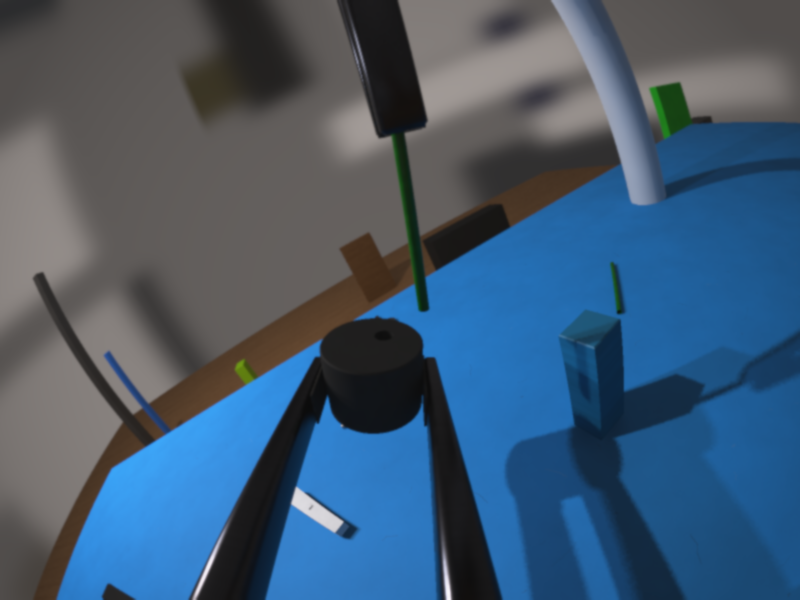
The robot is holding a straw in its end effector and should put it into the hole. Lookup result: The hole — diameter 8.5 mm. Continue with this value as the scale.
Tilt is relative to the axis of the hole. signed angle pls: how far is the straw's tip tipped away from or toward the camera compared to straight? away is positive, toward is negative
+4°

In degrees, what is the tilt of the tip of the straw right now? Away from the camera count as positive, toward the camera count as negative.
+4°

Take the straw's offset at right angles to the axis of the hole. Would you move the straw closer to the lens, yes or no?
Yes

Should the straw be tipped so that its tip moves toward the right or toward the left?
Its tip should move toward the left.

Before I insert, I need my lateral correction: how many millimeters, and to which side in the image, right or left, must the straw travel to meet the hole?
17.7 mm, left

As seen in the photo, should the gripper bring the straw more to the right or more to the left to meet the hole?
It should bring it more to the left.

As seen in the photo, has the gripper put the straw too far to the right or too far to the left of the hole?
It has put it too far to the right.
